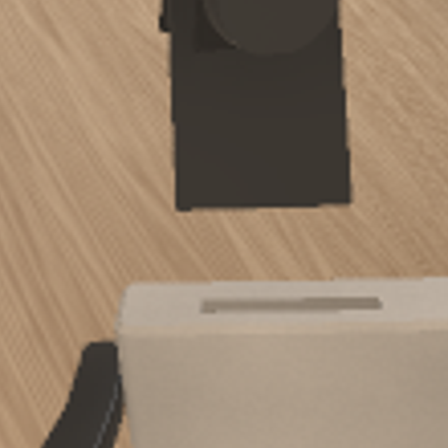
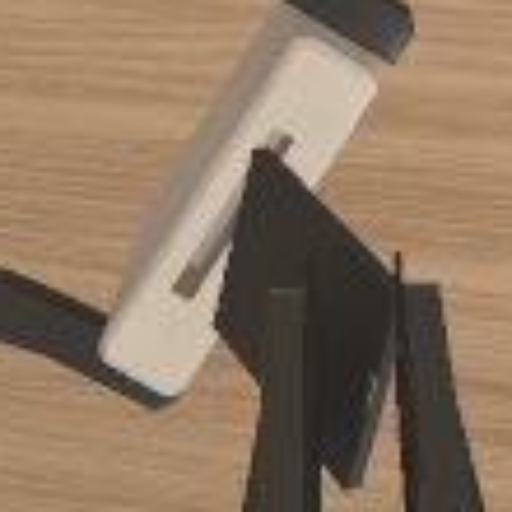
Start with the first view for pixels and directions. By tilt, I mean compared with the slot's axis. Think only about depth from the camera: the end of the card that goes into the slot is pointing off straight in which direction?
Toward the camera

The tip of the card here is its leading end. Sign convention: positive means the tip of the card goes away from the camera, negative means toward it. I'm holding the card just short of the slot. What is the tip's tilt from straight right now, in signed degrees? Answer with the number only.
-34

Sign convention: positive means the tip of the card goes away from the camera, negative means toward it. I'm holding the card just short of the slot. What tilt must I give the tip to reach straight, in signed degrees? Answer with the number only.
34

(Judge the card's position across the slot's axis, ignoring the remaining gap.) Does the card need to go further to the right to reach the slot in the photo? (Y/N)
Y

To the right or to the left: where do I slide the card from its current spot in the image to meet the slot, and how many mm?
To the right, 2.9 mm

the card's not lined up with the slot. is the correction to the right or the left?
to the right
